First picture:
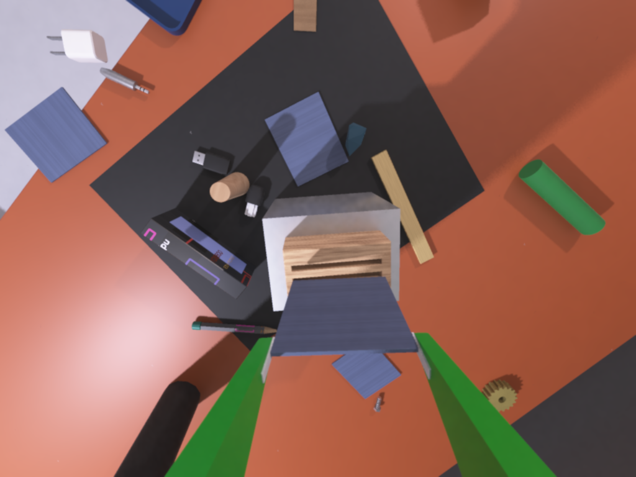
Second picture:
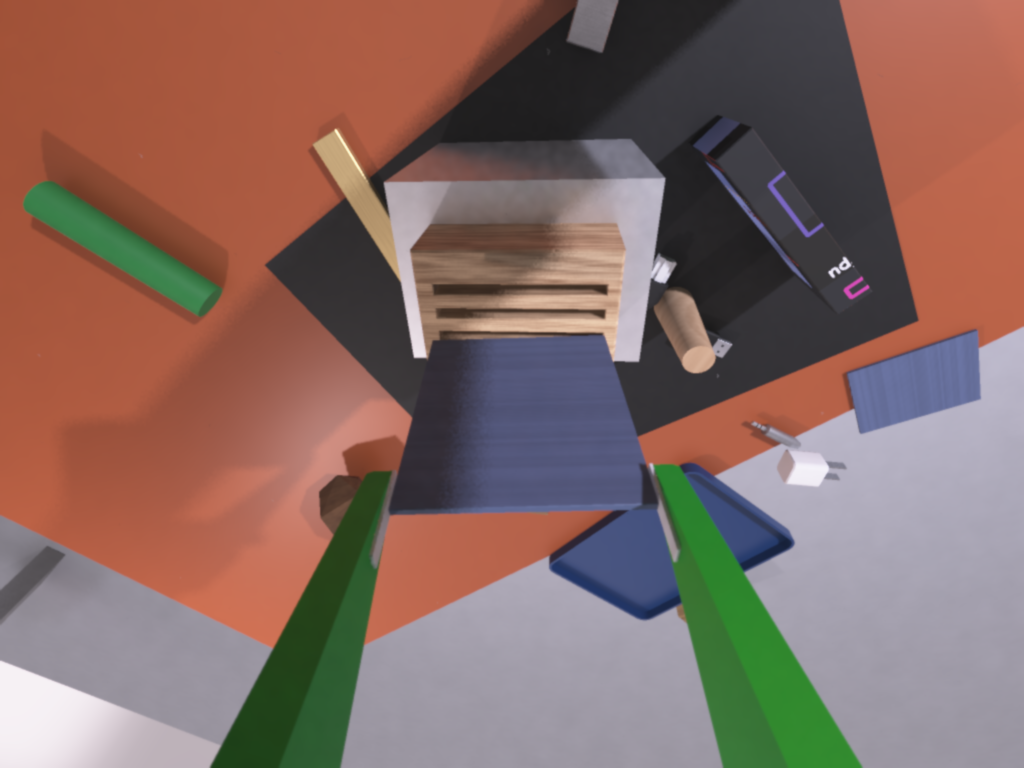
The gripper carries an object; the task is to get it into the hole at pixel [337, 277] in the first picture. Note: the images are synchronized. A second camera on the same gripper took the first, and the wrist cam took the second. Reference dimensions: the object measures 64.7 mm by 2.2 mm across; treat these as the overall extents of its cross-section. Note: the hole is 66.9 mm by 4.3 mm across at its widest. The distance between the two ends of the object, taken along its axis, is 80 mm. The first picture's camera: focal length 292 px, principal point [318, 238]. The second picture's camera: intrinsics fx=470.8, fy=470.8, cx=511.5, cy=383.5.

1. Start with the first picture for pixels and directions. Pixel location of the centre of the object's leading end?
[338, 279]
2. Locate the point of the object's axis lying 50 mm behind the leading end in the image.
[341, 317]
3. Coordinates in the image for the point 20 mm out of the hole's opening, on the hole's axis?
[340, 289]
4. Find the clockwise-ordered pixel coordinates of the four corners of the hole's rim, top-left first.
[292, 278], [381, 271], [381, 276], [293, 283]
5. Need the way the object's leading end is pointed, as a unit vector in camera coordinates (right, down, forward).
[0.04, -0.26, 0.96]
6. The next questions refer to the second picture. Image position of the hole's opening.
[519, 314]
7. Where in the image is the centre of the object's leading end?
[518, 339]
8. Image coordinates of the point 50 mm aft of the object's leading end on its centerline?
[520, 427]
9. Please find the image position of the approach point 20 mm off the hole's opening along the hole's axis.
[515, 338]
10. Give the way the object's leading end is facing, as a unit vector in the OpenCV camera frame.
[0.00, -0.59, 0.81]
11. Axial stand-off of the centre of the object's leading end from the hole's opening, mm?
13.2 mm
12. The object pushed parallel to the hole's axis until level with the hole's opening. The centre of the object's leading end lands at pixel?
[520, 323]
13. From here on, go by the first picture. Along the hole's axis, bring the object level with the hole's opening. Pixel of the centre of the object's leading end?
[336, 272]
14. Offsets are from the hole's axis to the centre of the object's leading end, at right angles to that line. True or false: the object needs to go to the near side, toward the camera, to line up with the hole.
False
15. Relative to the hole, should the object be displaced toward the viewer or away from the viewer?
Away from the viewer
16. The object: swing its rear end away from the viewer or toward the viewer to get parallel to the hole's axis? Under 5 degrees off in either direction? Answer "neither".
neither
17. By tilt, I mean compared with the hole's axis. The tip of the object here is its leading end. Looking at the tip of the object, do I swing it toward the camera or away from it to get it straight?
Toward
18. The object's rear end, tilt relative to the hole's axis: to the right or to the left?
left
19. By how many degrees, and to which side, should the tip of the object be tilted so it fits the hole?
5° to the left
